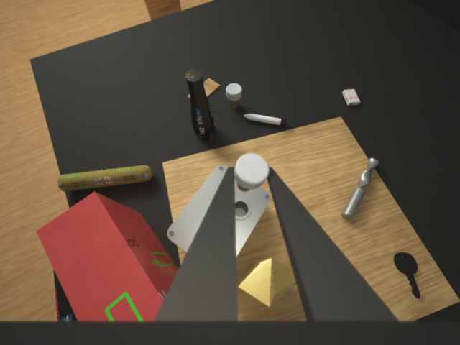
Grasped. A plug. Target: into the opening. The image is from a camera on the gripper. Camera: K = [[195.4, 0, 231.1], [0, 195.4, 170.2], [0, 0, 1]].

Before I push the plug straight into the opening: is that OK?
Not yet. Tilt the plug's rear end 6° left, pivoting on its leading end. Move the plug 1.1 mm left and 8.8 mm down in the image. Then slide it straight in.
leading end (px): (244, 184)
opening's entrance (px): (240, 209)
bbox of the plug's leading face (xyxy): [237, 177, 251, 191]
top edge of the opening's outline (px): (240, 201)
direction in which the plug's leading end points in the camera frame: [-0.11, 0.41, 0.91]
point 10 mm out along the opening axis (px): (240, 206)
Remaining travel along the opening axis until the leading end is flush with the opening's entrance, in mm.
Unclear when looking along the axis: about 40 to 62 mm. A side view would settle it.
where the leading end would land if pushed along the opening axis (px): (241, 200)
